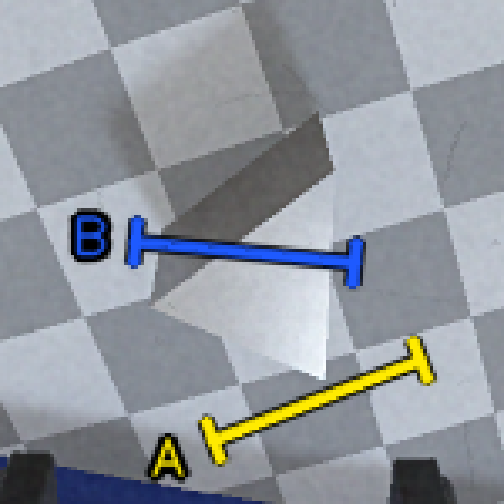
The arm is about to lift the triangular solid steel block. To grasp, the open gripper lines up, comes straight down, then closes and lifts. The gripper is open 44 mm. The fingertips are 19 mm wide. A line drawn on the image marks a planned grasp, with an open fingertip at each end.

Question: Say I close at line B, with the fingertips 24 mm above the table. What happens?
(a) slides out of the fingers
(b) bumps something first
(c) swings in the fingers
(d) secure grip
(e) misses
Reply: d
